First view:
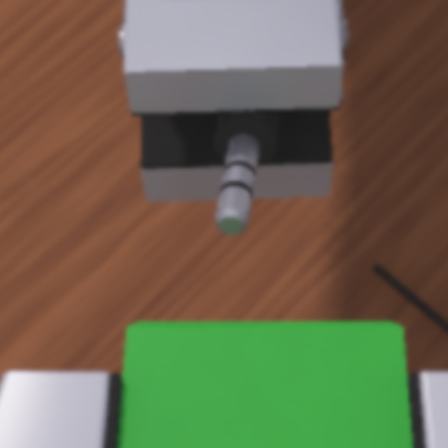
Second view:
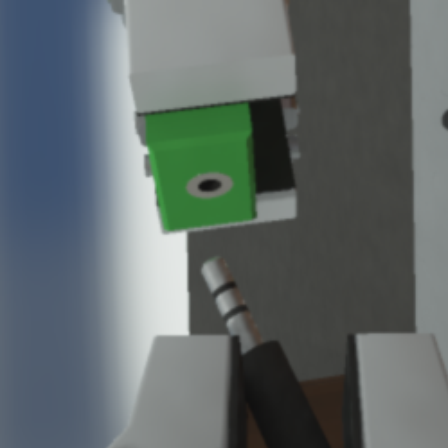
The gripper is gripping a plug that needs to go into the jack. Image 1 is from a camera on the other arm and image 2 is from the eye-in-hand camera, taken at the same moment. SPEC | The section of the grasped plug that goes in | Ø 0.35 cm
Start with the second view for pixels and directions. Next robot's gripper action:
Tilt the plug's tail end 19 degrees left and 5 degrees to the near side, pivoting on its leading end. Shift the plug 1 mm right and 3 mm to the far side. Then push it straight in.
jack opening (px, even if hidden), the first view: x=257, y=358
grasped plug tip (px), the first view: x=230, y=225
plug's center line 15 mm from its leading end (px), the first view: x=245, y=138
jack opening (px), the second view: x=209, y=185
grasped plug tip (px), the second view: x=211, y=262
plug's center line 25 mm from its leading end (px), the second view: x=294, y=437
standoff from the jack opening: 14 mm
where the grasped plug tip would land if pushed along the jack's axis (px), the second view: x=203, y=175
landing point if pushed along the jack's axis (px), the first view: x=228, y=354
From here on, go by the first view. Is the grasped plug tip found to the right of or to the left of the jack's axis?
left
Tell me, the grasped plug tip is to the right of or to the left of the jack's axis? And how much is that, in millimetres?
left, 3 mm
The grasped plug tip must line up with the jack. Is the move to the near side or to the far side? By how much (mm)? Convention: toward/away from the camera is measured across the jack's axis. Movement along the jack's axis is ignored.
far side, 1 mm
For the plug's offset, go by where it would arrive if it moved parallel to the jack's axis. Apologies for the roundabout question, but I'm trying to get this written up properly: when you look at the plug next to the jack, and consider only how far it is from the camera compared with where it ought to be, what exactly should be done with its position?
Move it farther from the camera
